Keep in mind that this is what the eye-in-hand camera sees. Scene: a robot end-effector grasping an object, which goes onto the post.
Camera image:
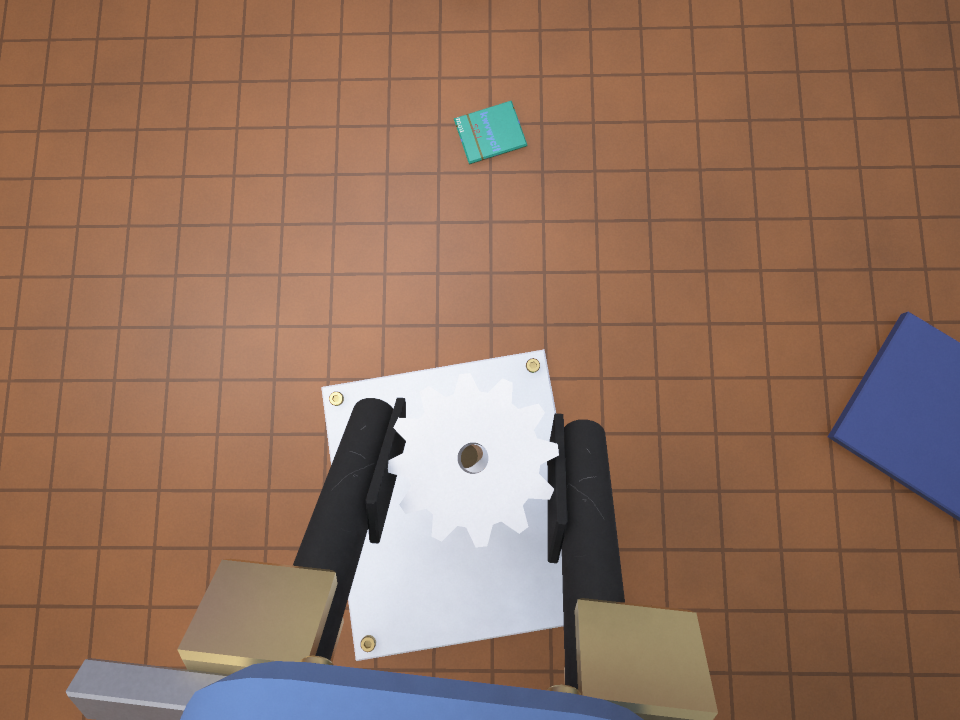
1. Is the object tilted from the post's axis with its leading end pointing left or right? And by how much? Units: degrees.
Left, 1°

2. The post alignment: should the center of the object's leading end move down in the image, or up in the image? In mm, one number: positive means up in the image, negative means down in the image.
0.5

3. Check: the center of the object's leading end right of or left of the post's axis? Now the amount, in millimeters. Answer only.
Right, 2.6 mm

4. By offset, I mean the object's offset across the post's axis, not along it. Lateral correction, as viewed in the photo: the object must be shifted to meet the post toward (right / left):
Left

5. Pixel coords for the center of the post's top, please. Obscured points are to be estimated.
(465, 456)

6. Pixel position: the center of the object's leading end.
(474, 458)

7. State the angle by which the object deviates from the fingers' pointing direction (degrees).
47°

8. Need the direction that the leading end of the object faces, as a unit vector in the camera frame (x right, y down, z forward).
[0.02, 0.17, 0.99]

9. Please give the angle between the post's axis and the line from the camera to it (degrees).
3°

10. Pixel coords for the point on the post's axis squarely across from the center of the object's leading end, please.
(464, 456)

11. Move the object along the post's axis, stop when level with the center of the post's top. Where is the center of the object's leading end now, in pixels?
(475, 457)
